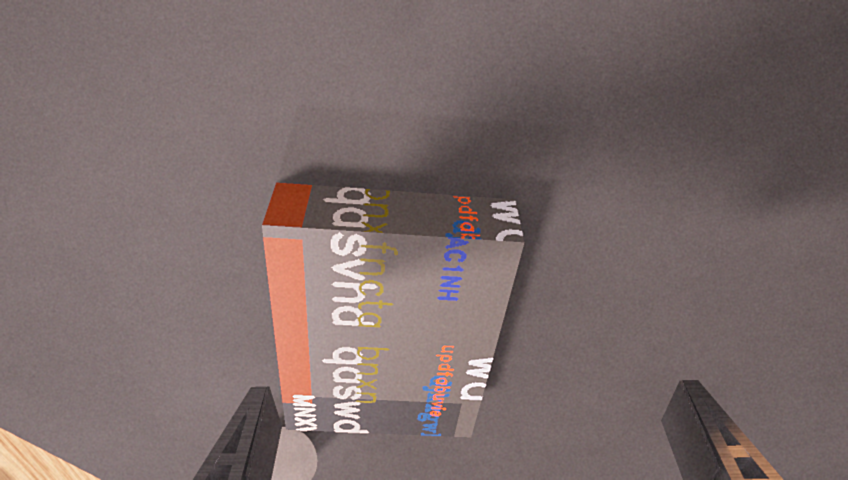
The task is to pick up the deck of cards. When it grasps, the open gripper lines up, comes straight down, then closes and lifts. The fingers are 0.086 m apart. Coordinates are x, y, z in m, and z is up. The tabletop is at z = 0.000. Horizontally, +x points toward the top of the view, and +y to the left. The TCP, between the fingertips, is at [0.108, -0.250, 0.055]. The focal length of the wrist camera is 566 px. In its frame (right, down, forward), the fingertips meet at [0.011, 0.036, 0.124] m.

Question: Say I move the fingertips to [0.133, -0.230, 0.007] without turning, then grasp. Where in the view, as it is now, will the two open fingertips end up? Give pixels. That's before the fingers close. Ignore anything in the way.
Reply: [216, 185] and [552, 180]

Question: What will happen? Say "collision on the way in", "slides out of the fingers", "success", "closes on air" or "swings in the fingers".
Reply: slides out of the fingers

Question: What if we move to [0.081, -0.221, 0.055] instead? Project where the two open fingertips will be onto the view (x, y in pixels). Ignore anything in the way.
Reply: [176, 469] and [521, 464]

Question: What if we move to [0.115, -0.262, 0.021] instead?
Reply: [341, 277] and [675, 272]

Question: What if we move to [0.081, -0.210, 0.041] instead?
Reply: [151, 421] and [472, 416]

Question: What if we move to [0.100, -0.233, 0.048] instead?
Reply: [216, 402] and [577, 396]

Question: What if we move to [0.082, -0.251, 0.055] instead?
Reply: [296, 467] and [641, 462]

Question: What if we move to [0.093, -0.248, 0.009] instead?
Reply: [305, 301] and [593, 296]

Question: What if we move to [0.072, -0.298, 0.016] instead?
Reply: [471, 362] and [746, 357]
